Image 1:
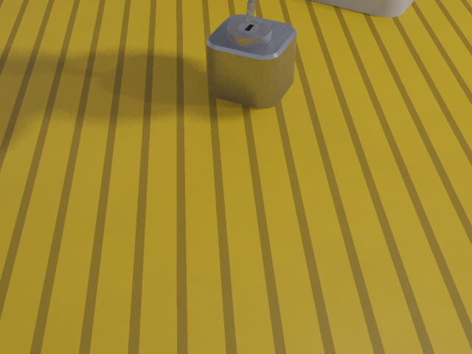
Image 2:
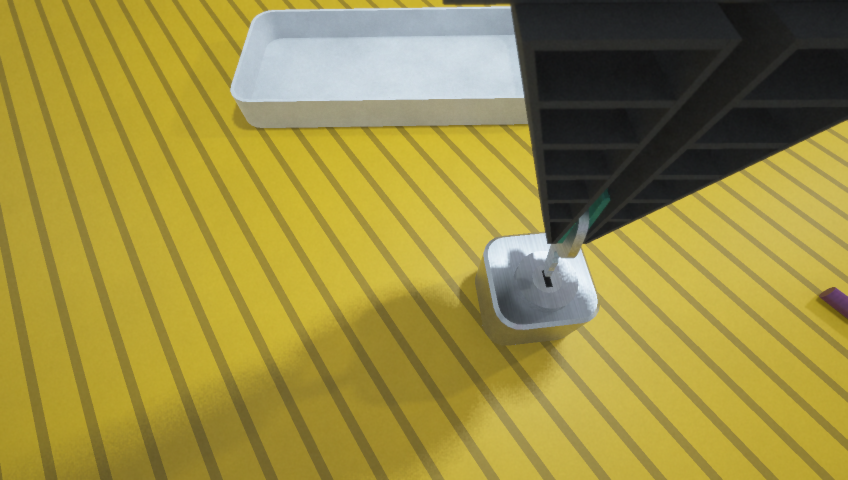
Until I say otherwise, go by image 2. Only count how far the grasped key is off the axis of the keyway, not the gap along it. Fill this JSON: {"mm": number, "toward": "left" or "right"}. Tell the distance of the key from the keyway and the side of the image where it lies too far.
{"mm": 1.1, "toward": "left"}
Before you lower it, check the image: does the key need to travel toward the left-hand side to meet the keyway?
No
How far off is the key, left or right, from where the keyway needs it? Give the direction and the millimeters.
1.1 mm left
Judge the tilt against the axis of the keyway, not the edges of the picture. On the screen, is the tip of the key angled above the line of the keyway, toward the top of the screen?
No
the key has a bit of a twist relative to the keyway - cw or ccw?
cw
